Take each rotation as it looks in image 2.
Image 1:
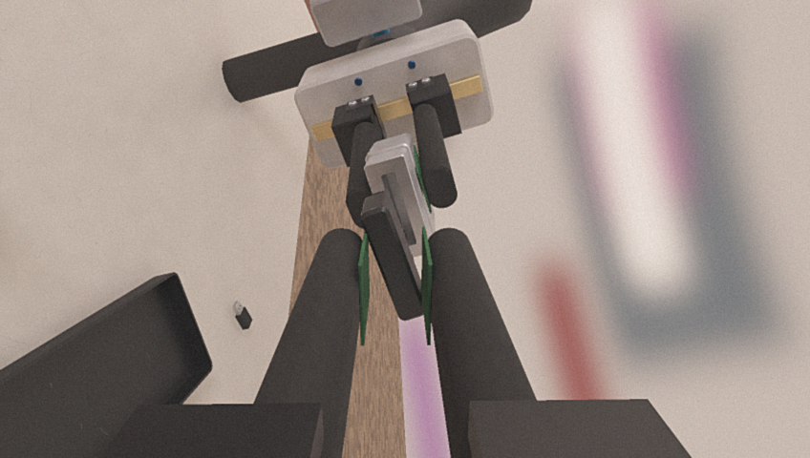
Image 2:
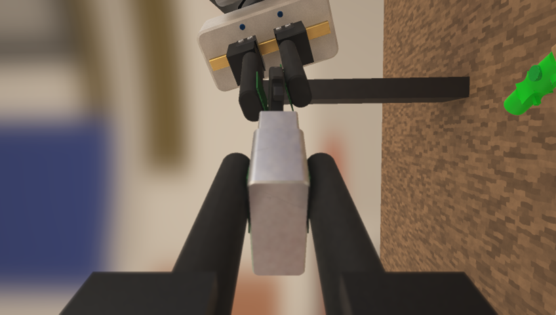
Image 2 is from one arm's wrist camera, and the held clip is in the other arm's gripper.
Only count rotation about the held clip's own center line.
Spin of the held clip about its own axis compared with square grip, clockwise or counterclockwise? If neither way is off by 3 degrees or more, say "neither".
Clockwise

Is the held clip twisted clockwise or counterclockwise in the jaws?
Clockwise

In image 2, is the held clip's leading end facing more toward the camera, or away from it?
Toward
